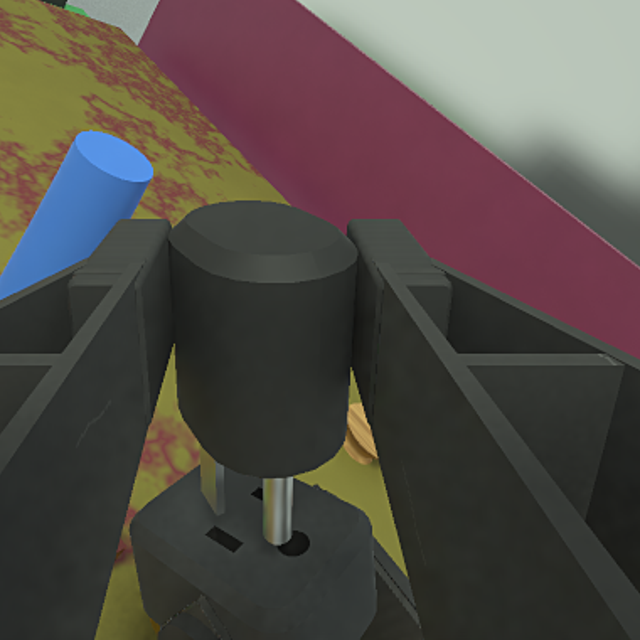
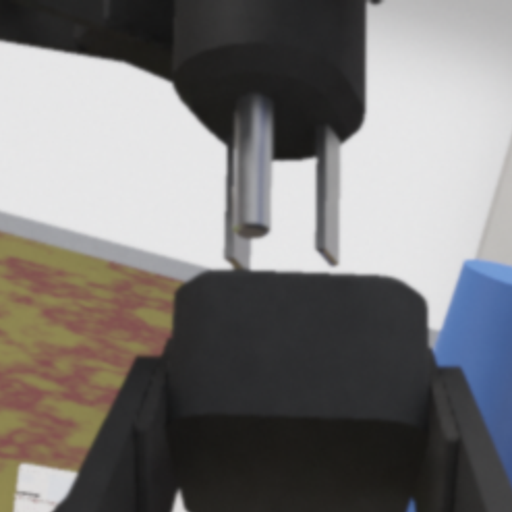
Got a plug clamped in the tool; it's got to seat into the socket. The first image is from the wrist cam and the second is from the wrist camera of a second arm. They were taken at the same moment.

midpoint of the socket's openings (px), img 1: (267, 529)
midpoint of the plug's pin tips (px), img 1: (259, 509)
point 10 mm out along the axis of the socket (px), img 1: (262, 482)
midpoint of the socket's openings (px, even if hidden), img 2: (297, 319)
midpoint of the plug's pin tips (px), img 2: (268, 250)
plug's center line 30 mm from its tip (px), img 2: (272, 36)
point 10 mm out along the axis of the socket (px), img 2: (300, 250)
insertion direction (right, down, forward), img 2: [-0.01, 0.95, -0.32]
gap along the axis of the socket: 8.4 mm
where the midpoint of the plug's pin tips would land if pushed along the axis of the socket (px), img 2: (265, 309)
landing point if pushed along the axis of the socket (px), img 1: (264, 550)
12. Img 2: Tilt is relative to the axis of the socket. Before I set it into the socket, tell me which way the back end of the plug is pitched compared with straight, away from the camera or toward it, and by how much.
Toward the camera by 8.4°
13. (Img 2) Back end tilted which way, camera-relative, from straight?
Toward the camera.
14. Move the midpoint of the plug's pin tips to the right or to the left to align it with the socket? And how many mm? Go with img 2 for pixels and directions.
right, 4.1 mm
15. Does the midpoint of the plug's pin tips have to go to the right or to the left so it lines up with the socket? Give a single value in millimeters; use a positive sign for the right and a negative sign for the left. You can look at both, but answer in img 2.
4.1
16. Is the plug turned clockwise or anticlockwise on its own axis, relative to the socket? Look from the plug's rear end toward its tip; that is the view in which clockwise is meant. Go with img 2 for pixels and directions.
clockwise
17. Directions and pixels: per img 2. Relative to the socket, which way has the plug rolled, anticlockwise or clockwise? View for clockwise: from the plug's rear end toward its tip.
clockwise
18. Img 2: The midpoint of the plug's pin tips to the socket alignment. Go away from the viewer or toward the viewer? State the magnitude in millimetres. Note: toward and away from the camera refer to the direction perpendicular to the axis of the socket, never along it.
away, 2.5 mm
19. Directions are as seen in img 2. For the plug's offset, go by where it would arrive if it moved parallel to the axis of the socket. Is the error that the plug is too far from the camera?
No
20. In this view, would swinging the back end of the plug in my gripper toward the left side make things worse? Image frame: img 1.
No
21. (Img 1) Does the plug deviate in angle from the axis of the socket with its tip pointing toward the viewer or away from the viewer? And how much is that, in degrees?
away, 6.5°
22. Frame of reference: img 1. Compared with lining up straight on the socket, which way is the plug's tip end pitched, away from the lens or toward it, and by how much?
Away from the lens, 6.5°
